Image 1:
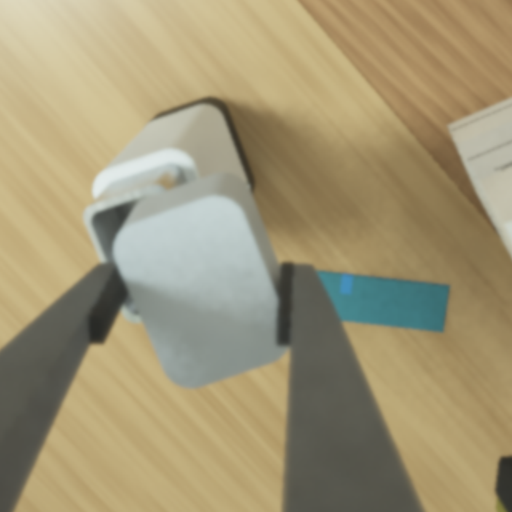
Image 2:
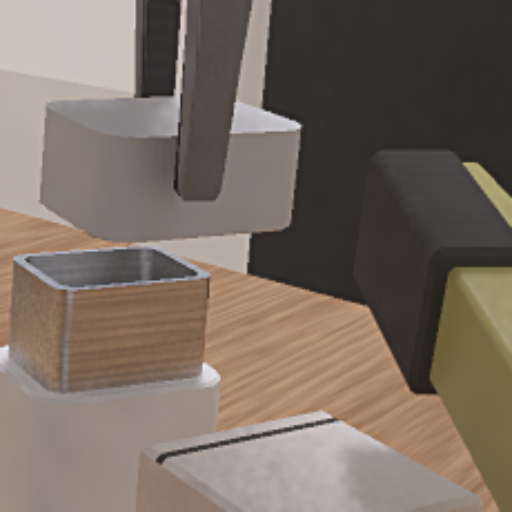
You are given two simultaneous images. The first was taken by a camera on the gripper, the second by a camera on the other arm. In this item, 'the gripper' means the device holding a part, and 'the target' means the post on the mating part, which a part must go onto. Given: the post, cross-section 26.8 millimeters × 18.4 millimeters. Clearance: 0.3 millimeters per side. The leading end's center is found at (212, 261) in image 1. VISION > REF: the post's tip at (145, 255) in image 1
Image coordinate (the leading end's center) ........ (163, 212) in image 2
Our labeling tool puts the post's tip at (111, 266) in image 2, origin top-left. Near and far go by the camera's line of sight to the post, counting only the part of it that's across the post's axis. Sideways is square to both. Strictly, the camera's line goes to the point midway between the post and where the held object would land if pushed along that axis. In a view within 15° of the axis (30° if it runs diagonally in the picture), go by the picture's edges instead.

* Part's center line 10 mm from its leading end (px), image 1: (206, 284)
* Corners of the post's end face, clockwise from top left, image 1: (79, 208), (163, 180), (210, 300), (127, 326)
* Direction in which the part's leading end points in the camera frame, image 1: [0.00, -0.18, 0.98]
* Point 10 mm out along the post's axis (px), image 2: (115, 203)
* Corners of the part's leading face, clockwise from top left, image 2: (27, 197), (212, 184), (305, 229), (104, 246)
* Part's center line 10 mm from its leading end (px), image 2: (169, 143)
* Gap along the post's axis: 12.7 mm
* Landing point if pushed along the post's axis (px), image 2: (156, 299)
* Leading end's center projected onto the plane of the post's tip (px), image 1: (221, 236)
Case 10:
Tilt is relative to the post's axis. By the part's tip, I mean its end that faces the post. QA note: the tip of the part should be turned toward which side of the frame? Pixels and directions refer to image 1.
Right
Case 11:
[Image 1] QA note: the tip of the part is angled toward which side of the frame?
Left
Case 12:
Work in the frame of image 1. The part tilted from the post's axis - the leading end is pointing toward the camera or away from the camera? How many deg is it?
Away, 1.1°
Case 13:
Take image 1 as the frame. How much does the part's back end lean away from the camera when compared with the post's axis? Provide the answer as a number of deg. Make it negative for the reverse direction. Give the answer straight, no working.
-1.1
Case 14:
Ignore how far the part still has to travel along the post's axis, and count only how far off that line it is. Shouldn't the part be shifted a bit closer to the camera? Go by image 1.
No
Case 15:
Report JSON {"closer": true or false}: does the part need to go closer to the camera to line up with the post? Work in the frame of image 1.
{"closer": false}
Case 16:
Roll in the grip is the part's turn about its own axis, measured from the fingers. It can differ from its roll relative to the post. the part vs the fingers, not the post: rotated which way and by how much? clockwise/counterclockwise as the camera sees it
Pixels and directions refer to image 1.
counterclockwise, 20.5°
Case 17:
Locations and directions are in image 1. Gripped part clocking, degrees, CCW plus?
+20.5°
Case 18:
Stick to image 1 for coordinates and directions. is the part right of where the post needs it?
yes
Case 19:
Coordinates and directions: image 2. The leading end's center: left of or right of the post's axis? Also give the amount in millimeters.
Right, 7.1 mm
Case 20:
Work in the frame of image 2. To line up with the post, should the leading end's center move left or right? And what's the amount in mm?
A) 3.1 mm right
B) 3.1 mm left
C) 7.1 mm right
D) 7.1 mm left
D
